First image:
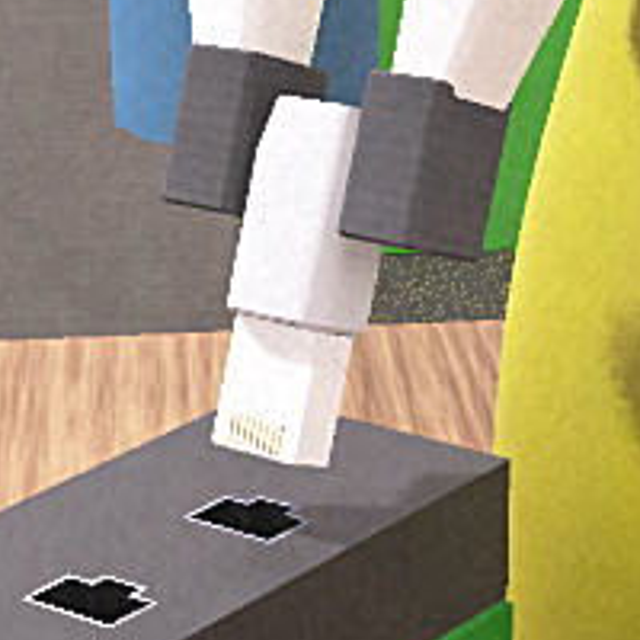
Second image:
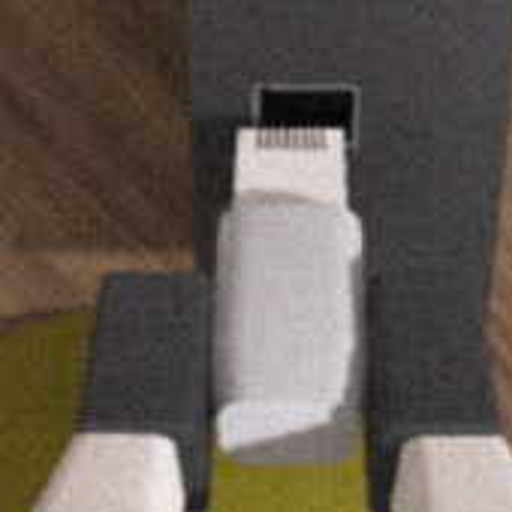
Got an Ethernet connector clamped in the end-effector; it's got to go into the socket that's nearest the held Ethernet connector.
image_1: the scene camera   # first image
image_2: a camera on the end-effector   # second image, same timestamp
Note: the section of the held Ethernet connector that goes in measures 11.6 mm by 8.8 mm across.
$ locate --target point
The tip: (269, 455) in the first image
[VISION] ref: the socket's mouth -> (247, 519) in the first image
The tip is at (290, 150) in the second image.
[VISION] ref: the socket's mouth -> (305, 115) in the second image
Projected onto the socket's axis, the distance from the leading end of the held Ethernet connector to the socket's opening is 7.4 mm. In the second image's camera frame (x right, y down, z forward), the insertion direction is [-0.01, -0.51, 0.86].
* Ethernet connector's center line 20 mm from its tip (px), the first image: (304, 279)
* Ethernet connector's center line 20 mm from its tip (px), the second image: (289, 276)
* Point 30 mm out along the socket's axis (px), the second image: (307, 202)
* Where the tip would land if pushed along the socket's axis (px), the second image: (291, 132)
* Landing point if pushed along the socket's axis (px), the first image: (270, 516)
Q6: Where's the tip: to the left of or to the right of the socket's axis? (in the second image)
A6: Left
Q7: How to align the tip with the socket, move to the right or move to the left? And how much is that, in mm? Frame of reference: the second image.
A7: 1.7 mm right
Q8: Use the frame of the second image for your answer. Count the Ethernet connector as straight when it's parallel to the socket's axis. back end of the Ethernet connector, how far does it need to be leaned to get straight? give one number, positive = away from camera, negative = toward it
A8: -21°
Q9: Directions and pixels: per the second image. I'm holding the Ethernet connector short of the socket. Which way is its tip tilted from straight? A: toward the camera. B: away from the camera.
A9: A
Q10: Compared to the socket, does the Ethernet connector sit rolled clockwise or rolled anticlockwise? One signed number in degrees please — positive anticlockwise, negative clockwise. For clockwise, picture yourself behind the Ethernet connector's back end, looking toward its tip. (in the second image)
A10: 0
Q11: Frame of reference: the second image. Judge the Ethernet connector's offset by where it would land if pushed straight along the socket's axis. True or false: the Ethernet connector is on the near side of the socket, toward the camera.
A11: False
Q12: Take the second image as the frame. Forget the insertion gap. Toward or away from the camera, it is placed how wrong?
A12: Too far away from the camera
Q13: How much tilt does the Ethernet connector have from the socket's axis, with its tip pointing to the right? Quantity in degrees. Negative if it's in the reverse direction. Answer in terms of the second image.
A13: 0
